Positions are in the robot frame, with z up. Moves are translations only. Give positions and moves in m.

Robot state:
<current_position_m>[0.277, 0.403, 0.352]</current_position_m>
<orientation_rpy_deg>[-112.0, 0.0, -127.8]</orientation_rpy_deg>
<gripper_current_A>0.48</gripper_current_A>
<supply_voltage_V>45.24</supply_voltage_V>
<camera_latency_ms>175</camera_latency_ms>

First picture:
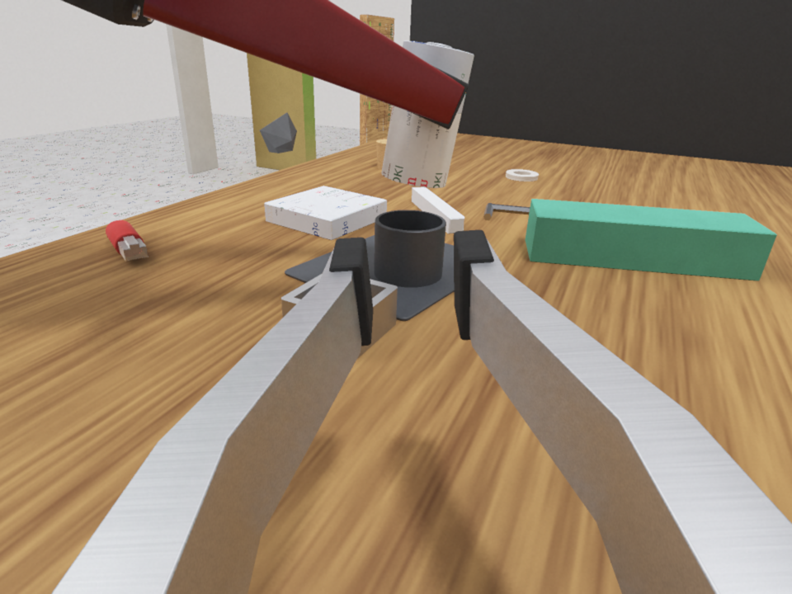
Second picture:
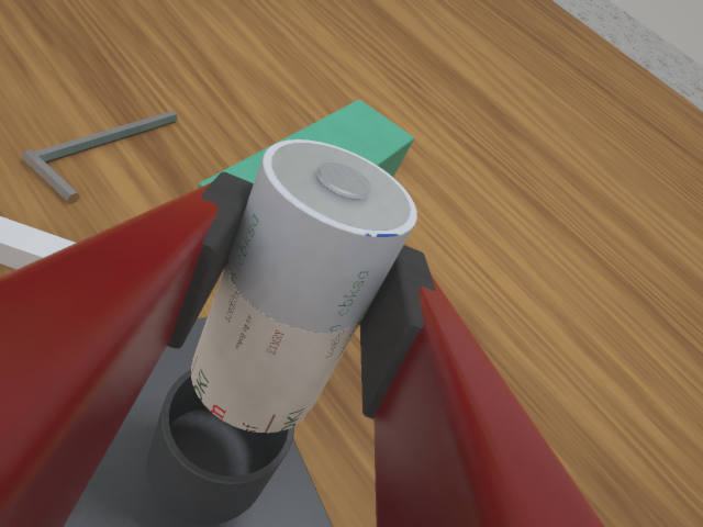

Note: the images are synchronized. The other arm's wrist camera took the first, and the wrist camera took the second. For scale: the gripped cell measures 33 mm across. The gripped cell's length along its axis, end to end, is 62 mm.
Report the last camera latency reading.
175 ms

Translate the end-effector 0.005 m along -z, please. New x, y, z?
[0.277, 0.403, 0.347]
